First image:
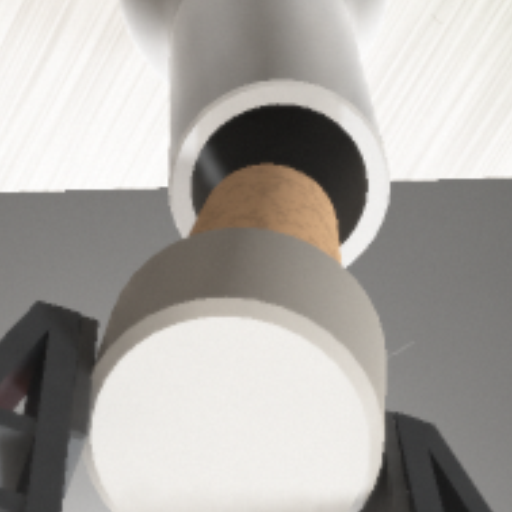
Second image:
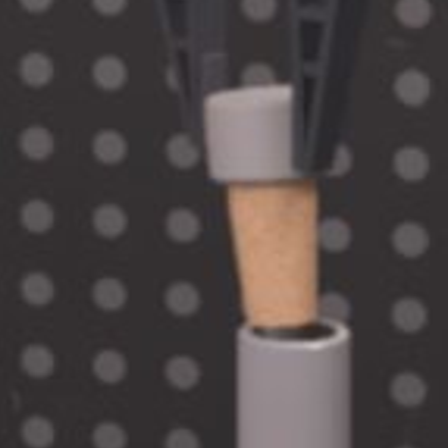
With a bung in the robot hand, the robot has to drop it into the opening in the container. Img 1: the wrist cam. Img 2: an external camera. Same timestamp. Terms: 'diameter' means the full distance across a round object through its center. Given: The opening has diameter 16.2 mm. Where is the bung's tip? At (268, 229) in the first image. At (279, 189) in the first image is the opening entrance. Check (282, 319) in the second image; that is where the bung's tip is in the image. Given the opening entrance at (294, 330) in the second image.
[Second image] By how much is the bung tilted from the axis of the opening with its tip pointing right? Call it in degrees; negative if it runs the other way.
5
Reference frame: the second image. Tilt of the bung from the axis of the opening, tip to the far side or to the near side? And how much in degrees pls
Near side, 4°
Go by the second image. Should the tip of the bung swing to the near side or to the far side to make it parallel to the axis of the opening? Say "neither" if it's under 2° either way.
Far side
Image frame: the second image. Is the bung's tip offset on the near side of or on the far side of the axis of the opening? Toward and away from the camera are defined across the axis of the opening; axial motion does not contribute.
Near side
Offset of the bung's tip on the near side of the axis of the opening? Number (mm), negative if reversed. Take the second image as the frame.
2.1
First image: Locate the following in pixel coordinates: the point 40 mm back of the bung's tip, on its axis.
(231, 432)
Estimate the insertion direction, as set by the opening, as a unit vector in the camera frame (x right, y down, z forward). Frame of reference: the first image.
[-0.04, -0.50, 0.86]
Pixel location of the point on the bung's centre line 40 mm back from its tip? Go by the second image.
(265, 104)
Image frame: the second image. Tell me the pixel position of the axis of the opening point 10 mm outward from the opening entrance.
(294, 277)
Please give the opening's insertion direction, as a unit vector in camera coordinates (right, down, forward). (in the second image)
[0.01, 0.99, 0.15]
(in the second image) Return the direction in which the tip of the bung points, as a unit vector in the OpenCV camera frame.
[0.09, 0.99, 0.07]
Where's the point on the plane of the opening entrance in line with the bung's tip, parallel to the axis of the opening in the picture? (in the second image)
(281, 333)
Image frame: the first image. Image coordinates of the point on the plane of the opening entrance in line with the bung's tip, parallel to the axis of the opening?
(267, 219)
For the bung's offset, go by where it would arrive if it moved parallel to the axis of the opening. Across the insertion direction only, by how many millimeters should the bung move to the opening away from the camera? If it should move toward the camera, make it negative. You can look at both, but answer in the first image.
-2.8 mm
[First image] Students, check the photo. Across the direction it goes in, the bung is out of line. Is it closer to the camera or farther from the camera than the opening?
Farther
